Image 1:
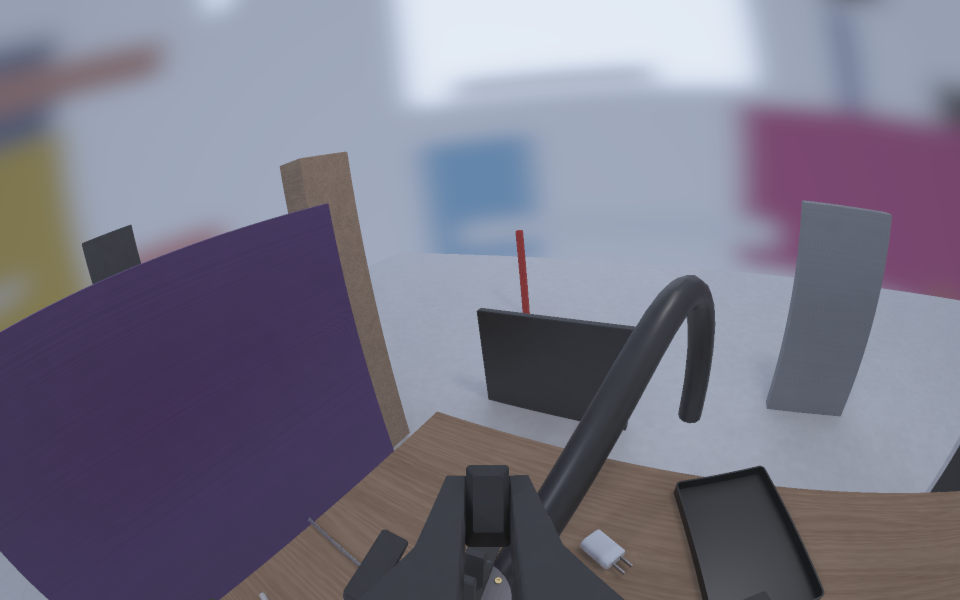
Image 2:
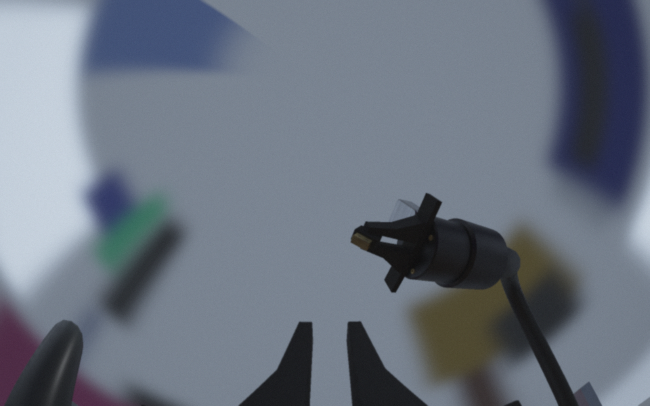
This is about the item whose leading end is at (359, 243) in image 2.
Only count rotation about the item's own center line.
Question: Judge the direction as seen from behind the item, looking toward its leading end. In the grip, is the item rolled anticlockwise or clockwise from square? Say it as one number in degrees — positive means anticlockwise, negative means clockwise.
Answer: 0.0
